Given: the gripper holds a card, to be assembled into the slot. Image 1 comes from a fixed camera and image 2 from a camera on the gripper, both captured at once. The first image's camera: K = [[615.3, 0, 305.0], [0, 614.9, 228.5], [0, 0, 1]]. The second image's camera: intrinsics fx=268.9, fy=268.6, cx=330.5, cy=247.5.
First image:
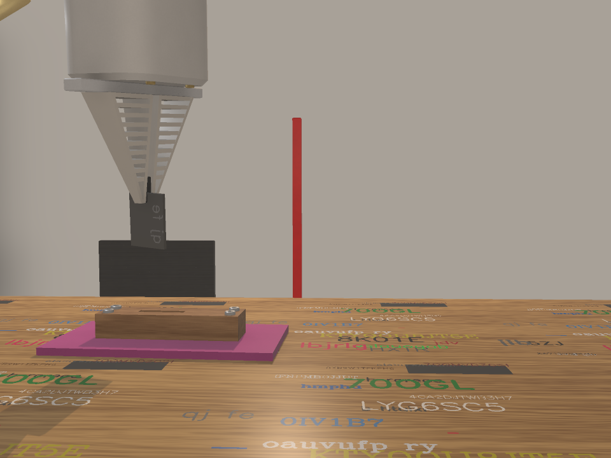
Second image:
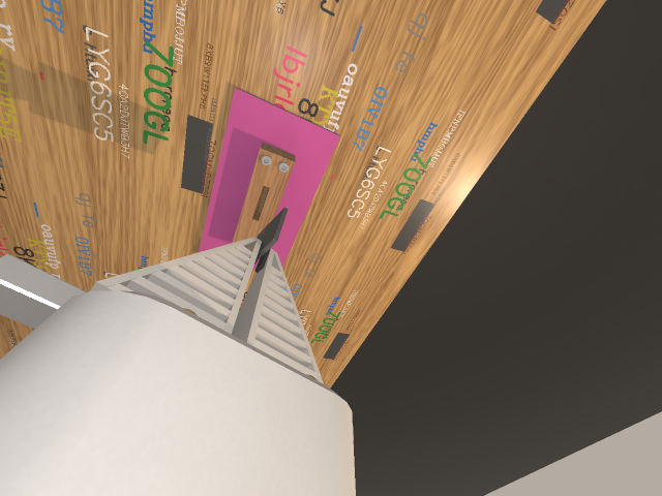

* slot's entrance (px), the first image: (161, 311)
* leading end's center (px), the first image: (148, 247)
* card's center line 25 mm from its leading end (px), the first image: (147, 204)
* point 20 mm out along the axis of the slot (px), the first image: (161, 276)
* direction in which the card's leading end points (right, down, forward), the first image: [-0.01, 0.98, 0.18]
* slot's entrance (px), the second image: (260, 203)
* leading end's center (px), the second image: (272, 222)
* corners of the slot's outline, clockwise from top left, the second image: (263, 185), (269, 187), (258, 221), (252, 219)
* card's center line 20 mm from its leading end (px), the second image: (264, 241)
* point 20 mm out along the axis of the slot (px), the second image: (256, 218)
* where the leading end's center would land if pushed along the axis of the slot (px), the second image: (277, 195)
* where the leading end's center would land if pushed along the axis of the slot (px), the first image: (149, 308)
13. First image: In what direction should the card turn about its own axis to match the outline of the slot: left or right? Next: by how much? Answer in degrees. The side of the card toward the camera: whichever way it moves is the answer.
right, 20°
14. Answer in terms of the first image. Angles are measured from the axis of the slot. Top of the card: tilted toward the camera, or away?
Toward
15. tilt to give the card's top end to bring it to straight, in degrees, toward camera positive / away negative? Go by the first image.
-7°
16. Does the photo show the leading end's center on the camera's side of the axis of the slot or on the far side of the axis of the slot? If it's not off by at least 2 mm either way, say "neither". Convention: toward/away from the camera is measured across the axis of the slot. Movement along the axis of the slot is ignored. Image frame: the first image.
far side
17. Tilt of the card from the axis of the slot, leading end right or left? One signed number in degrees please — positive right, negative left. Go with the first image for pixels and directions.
1
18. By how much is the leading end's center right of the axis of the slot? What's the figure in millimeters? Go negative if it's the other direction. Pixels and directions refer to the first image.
-6.8
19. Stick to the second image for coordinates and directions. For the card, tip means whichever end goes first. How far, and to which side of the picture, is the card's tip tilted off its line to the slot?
7° to the right
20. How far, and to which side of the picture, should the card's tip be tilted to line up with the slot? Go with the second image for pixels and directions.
7° to the left
